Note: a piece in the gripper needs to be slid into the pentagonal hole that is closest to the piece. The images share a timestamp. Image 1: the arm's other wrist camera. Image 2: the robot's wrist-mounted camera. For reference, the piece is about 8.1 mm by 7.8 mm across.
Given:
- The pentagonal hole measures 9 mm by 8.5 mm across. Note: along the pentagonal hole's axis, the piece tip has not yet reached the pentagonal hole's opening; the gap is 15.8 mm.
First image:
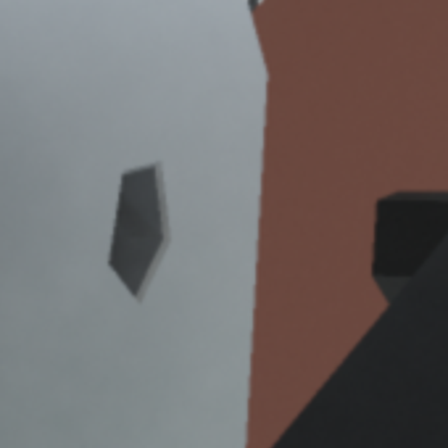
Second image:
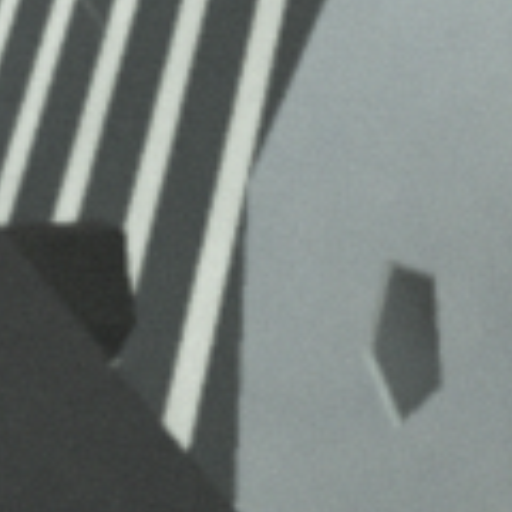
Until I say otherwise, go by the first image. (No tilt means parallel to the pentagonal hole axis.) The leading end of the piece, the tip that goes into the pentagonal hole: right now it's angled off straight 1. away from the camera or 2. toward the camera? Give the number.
1

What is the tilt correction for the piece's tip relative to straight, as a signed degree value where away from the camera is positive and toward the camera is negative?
-2°

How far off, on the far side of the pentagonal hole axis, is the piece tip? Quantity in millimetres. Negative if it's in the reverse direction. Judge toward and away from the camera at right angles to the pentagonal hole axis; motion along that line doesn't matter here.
+3.6

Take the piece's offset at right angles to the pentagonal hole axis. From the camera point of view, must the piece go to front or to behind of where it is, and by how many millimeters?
To front, 3.6 mm

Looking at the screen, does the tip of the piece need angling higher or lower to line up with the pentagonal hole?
Higher

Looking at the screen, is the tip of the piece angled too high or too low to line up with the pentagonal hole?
Too low
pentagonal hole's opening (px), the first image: (141, 228)
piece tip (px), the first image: (389, 246)
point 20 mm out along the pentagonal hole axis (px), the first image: (437, 254)
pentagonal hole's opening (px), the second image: (402, 340)
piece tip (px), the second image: (114, 286)
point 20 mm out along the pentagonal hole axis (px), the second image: (51, 338)
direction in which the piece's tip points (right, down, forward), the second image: [0.99, -0.06, 0.09]
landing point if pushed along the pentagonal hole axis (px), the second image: (384, 289)
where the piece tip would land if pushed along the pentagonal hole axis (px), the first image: (163, 226)
